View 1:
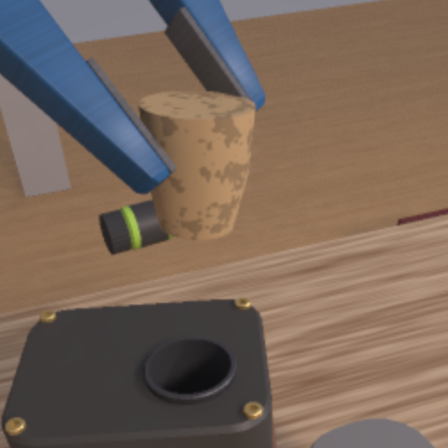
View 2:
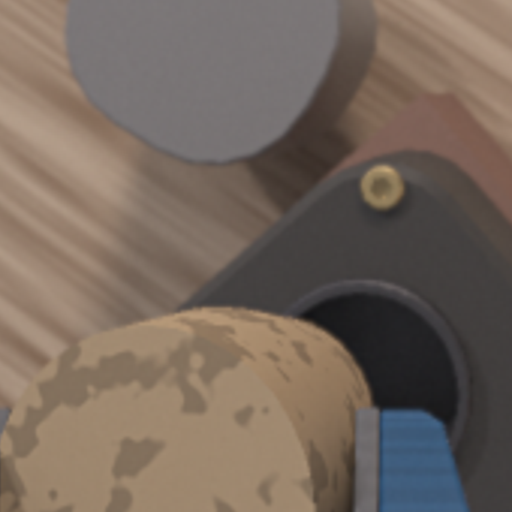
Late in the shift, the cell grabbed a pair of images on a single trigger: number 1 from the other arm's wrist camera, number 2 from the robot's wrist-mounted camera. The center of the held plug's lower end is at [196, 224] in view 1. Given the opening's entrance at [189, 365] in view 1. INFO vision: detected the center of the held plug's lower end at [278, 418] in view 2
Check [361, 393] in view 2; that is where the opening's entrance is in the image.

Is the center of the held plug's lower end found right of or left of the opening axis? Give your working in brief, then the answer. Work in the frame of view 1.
Leading end at [196, 224], opening at [189, 365]
Gap along the axis ≈ 45.6 mm
Pushed straight in, it lands at [211, 375]
Its miss has a component of 20.4 px right
Scale that way ≈ 3.69 px/mm
Offset = 20.4 / 3.69 = 5.5 mm
=> Right
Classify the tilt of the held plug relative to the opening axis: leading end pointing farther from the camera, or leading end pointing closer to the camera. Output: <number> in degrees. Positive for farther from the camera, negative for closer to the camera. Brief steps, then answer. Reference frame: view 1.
Leading end at [196, 224]
20 mm back along its center line: [197, 132]
If it were straight, that would be at [188, 135]
The difference has a component of 3.7 px farther from the camera
At about 1.9 px/mm, that's 3.7 / 1.9 = 1.9 mm
Its rear end leans asin(1.9 / 20) = 5° that way, so its leading end points closer to the camera
=> -5
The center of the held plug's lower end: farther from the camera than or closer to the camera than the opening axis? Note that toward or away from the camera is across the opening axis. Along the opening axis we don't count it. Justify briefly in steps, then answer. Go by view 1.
View 1: leading end at [196, 224], opening at [189, 365]
View 2: leading end at [278, 418], opening at [361, 393]
Let g be the gap along the axis, d the offset away from view 1's camera, and s the offset to the right in view 1
s ≈ 5.5 mm
In view 1 it looks 30.9 mm out along the axis: 0.75 g + 0.66 d - 0.01 s = 30.9
In view 2 it looks 5.6 mm out along the axis: 0.25 g + 0.95 d - 0.18 s = 5.6
Solving: g = 45.8 mm, d = -5.1 mm
=> Closer
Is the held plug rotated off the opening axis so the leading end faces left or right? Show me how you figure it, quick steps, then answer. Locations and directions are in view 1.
Leading end at [196, 224]
20 mm back along its center line: [197, 132]
If it were straight, that would be at [188, 135]
The difference has a component of 9.8 px right
At about 4.93 px/mm, that's 9.8 / 4.93 = 2.0 mm
Its rear end leans asin(2.0 / 20) = 6° that way, so its leading end points left
=> Left
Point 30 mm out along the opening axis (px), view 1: [178, 273]
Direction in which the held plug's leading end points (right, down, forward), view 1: [-0.04, 0.82, 0.57]
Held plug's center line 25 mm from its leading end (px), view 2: [150, 505]
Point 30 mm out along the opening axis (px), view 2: [314, 463]
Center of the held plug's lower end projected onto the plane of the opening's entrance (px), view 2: [359, 325]
